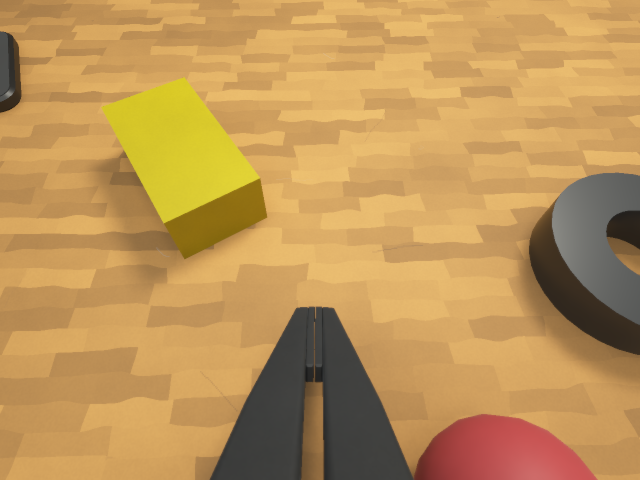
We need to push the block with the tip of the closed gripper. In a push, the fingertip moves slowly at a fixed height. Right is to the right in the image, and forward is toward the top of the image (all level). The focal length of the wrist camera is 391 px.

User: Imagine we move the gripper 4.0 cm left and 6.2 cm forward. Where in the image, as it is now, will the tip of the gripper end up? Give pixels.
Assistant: [221, 174]

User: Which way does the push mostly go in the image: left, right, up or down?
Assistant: up

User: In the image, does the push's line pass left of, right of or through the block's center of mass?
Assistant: Right of it

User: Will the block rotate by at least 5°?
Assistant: Yes.
